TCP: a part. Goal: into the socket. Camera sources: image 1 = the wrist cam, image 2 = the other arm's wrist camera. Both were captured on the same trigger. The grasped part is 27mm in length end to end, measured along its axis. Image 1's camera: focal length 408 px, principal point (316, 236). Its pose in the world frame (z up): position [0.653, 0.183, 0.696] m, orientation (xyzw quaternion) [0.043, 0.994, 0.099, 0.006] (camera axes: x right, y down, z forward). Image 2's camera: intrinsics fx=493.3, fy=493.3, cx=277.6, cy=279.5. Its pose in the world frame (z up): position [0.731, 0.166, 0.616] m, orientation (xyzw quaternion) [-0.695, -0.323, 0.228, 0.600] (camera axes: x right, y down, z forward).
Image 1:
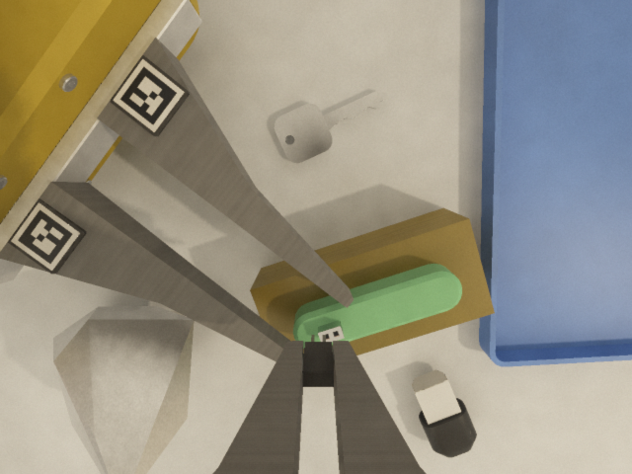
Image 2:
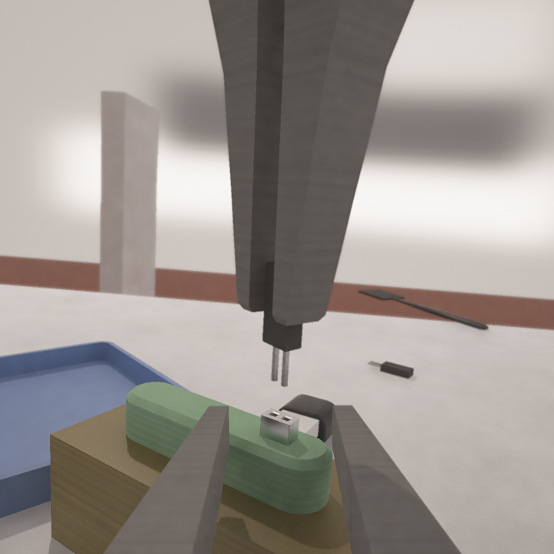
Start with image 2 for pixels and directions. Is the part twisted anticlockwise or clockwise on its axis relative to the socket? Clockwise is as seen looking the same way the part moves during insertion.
clockwise
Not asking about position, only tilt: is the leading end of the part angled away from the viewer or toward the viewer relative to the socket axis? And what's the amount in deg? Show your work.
If it were straight, the part would be seen about 68° from end-on
It's seen about 67° from end-on
Its rear end leans 68 - 67 = 1° toward the viewer, so its leading end points away from the viewer
So: away, 1°
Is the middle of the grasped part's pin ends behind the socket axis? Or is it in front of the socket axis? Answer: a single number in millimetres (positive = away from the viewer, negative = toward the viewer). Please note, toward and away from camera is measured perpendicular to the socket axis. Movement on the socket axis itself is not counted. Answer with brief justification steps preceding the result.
Image 2: leading end at (279, 383), socket at (280, 416)
Image 1: leading end at (318, 336), socket at (331, 335)
Let g be the gap along the axis, d the offset away from image 2's camera, and s the offset to the right in image 2
s ≈ -0.8 mm
In image 2 it looks 7.0 mm out along the axis: 0.9 g + 0.43 d = 7.0
In image 1 it looks -4.0 mm across the axis (right is positive): 0.71 d - 0.71 s = -4.0
Solving: g = 10.9 mm, d = -6.4 mm
So: -6.4
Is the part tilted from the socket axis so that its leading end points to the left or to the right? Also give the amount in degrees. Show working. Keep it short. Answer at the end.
Leading end at (279, 383)
10 mm back along its center line: (281, 339)
If it were straight, that would be at (282, 339)
The difference has a component of 0.7 px to the left
At about 4.6 px/mm, that's 0.7 / 4.6 = 0.2 mm
Its rear end leans asin(0.2 / 10) = 1° that way, so its leading end points to the right
So: right, 1°
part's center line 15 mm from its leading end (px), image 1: (318, 358)
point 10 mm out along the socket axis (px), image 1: (332, 349)
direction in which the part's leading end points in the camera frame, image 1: [0.01, -0.17, 0.98]
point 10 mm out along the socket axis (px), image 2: (283, 376)
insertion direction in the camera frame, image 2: [-0.07, 0.98, 0.18]
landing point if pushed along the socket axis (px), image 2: (275, 428)
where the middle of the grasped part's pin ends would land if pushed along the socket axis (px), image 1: (318, 322)
